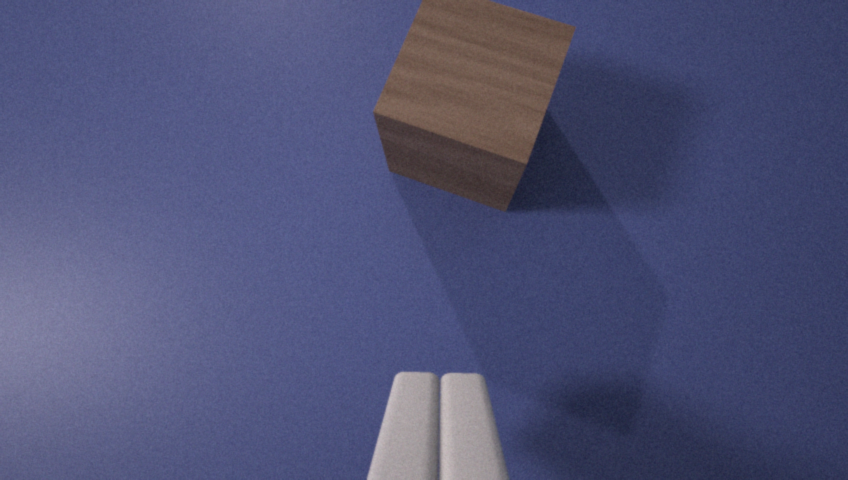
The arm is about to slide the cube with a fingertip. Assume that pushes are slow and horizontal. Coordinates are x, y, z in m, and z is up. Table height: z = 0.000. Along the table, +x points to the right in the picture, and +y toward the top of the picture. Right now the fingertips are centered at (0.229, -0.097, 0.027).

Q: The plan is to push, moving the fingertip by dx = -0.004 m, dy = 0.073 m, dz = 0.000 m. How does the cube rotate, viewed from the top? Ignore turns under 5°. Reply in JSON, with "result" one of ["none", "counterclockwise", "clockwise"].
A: {"result": "clockwise"}

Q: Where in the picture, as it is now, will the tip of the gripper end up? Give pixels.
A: (417, 78)

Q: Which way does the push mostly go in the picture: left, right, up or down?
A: up
